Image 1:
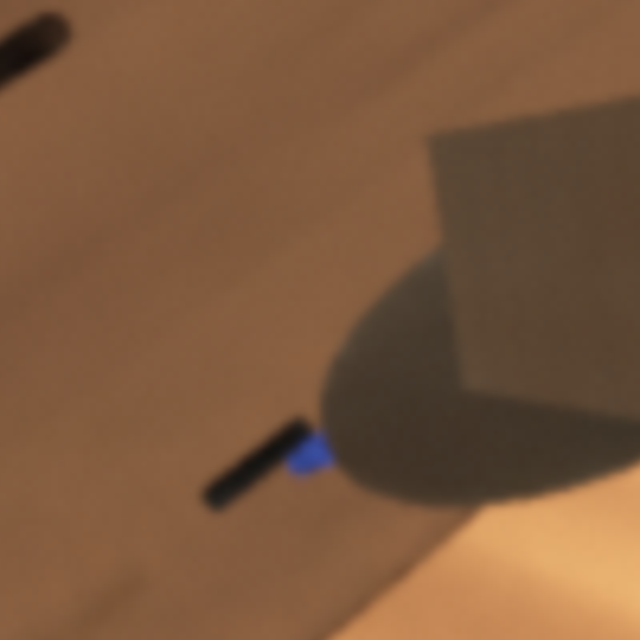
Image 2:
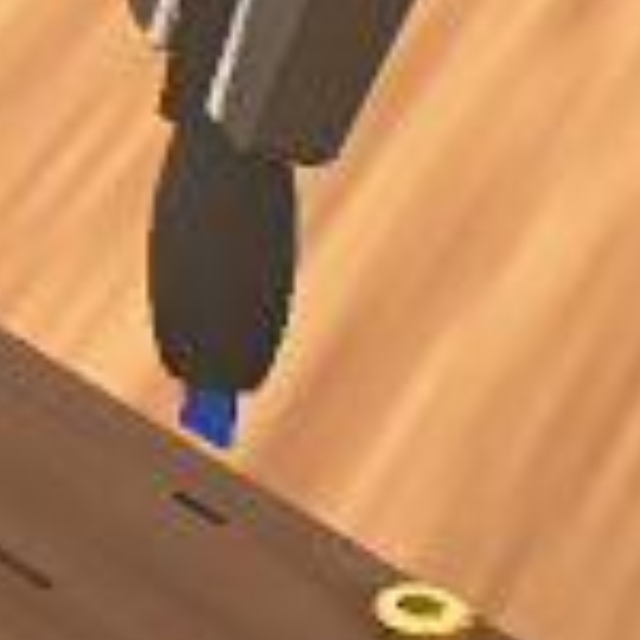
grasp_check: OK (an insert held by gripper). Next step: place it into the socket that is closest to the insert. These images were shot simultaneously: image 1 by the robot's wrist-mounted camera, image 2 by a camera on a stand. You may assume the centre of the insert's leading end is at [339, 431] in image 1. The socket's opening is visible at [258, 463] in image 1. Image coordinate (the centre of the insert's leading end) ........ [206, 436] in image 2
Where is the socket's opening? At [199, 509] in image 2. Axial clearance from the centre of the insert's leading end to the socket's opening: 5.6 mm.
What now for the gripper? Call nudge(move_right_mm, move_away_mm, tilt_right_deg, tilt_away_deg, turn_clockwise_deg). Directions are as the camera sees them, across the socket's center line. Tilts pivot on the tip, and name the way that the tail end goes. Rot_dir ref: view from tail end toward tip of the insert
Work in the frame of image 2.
nudge(0.0, 0.0, 0, 0, 0)
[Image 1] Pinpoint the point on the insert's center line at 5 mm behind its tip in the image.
[414, 399]
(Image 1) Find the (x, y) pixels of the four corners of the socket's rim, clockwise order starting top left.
[197, 492], [301, 412], [317, 436], [215, 517]
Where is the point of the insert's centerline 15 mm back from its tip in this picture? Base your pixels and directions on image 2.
[222, 242]
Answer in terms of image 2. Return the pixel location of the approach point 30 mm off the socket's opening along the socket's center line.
[233, 119]
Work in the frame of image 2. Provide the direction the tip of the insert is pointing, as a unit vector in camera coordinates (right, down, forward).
[-0.02, 0.94, 0.33]
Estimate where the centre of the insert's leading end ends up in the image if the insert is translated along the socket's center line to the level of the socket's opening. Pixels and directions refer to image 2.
[199, 508]
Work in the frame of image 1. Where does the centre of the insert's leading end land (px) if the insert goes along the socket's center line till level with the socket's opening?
[259, 464]
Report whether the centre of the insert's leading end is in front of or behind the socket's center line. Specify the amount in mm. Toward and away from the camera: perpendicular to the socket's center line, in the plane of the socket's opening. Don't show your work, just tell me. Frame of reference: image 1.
0.0 mm
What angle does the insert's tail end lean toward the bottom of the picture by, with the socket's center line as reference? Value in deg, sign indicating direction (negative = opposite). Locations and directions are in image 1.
0
